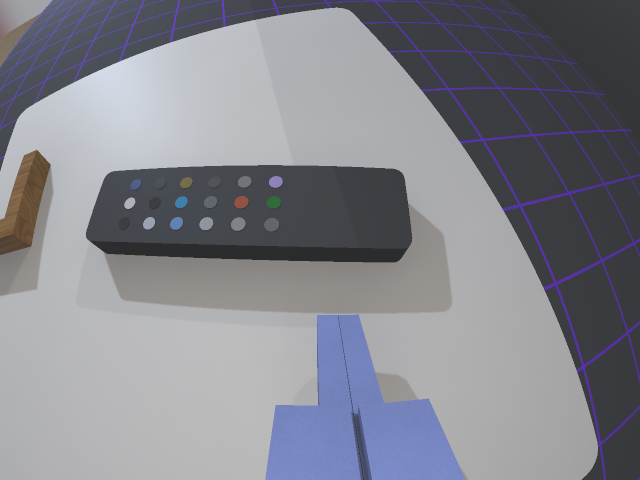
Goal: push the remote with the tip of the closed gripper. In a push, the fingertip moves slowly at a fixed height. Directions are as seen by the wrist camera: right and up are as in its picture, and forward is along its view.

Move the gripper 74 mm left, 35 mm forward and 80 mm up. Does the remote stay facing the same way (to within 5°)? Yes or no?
Yes
